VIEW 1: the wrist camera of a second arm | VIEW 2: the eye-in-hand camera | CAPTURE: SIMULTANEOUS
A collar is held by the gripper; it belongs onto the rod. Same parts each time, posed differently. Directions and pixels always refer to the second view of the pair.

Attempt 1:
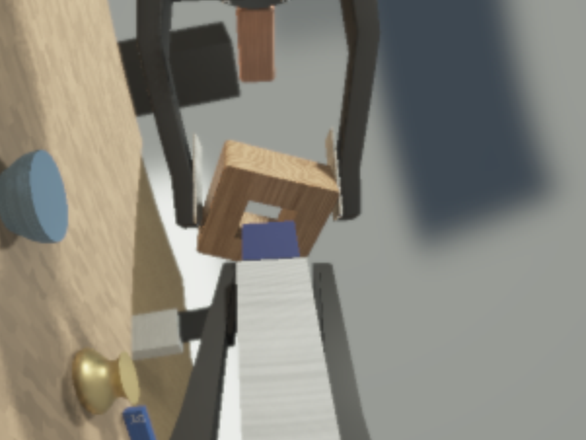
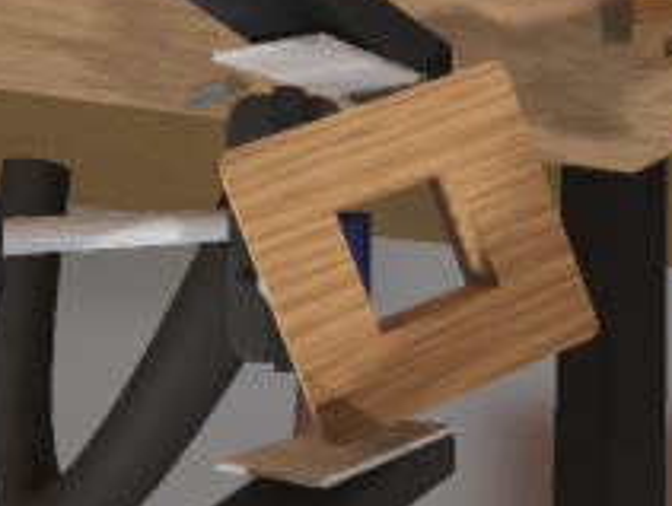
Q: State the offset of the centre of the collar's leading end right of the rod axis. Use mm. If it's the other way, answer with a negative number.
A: 10.2

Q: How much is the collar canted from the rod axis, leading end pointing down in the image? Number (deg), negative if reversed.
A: 1.1

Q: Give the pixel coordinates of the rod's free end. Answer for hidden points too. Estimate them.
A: (328, 256)

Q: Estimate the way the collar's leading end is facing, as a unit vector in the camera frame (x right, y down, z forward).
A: [-0.22, 0.02, 0.98]

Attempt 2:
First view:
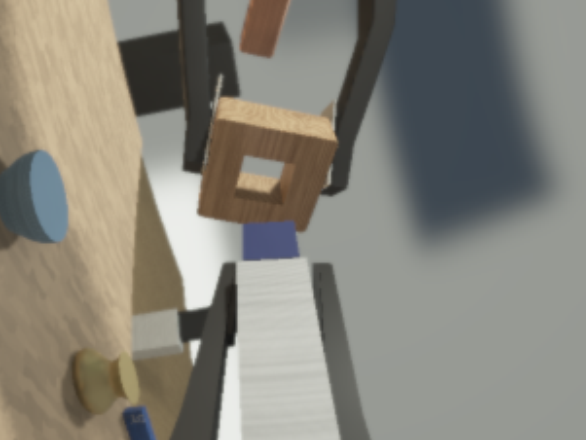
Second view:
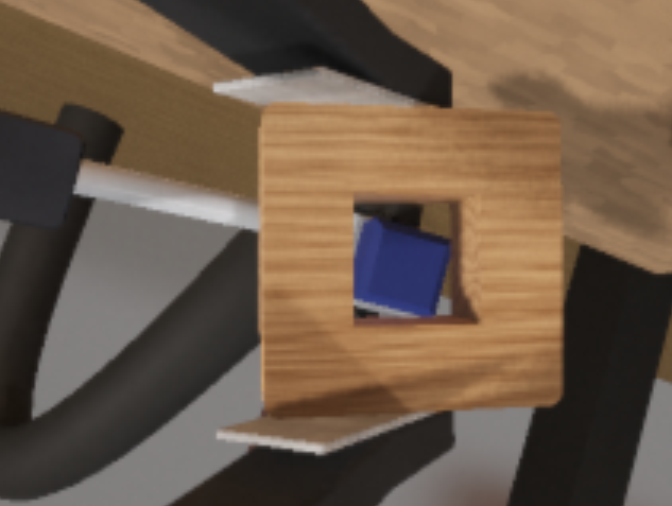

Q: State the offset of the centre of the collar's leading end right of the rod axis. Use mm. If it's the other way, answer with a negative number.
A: -7.7

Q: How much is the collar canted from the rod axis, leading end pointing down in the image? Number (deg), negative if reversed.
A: 0.0

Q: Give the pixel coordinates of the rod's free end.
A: (407, 269)

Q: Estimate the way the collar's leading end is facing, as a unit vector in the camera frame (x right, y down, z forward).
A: [-0.22, 0.00, 0.98]
